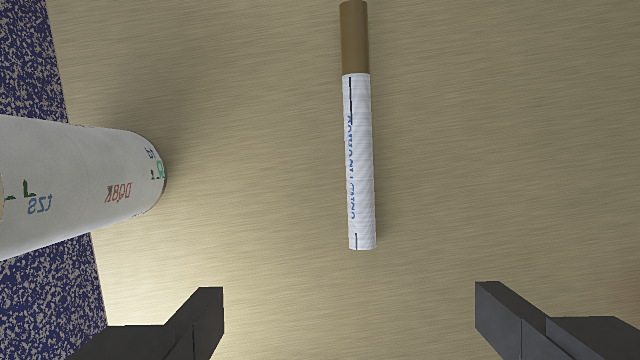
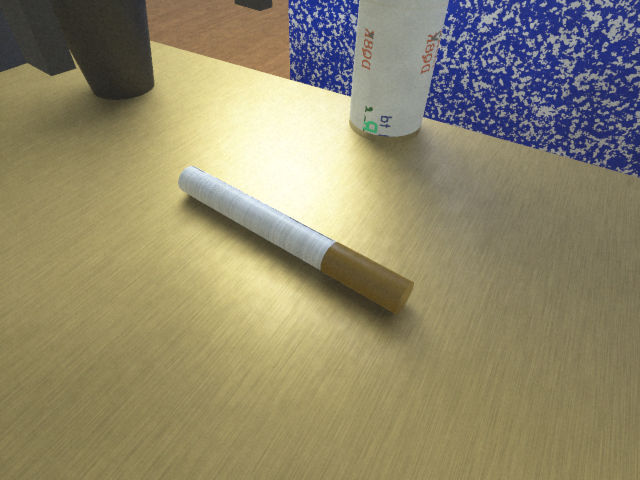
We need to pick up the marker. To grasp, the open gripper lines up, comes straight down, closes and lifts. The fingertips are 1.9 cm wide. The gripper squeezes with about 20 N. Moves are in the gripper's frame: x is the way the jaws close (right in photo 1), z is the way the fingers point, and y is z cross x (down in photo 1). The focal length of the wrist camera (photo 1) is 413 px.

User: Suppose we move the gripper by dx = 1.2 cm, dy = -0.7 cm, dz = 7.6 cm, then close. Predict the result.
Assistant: It's held firmly, and lifts cleanly.

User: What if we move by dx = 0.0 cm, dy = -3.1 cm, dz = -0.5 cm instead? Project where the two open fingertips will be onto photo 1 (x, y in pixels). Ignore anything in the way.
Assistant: [218, 237] and [480, 232]
